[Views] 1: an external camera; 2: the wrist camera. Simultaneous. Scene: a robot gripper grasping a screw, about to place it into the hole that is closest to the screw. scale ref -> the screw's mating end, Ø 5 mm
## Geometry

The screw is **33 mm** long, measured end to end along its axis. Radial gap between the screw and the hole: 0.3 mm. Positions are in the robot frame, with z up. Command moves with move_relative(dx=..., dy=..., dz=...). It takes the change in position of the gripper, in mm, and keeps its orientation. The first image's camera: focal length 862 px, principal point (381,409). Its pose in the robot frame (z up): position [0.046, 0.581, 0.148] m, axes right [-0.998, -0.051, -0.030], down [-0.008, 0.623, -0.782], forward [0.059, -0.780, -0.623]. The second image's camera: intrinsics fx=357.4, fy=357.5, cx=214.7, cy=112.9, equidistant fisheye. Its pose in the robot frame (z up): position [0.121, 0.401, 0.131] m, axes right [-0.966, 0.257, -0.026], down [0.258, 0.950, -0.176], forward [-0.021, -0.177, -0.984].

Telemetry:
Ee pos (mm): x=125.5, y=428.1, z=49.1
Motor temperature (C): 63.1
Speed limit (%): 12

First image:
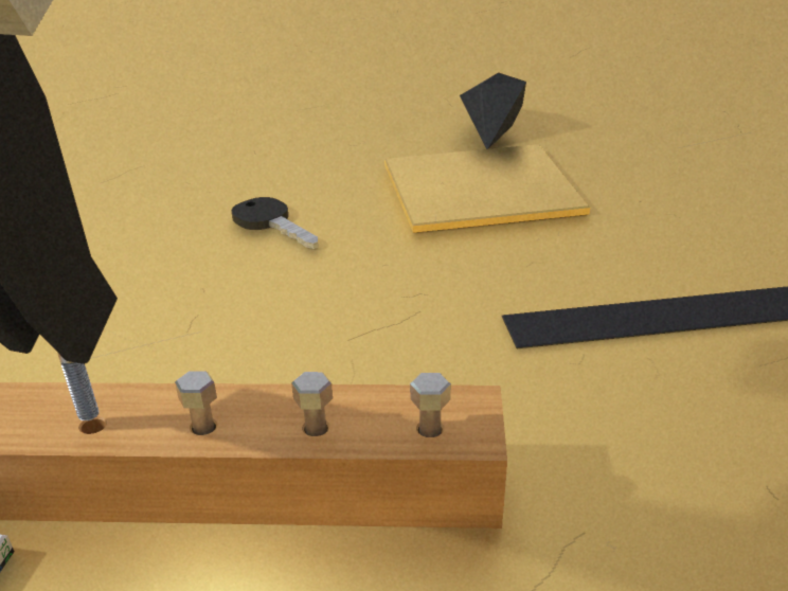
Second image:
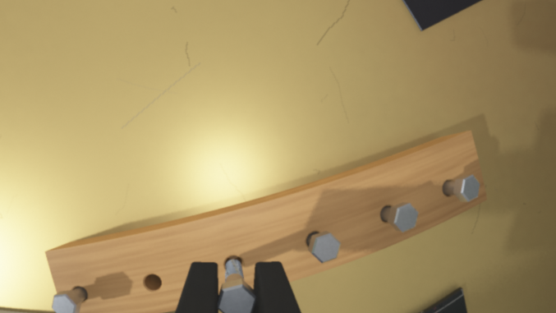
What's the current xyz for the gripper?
x=125.5, y=428.1, z=49.1

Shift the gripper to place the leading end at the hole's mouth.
move_relative(dx=-0.3, dy=0.1, dz=-3.0)

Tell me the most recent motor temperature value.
63.1 C

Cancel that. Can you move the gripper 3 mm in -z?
move_relative(dx=0.0, dy=0.0, dz=-3.0)
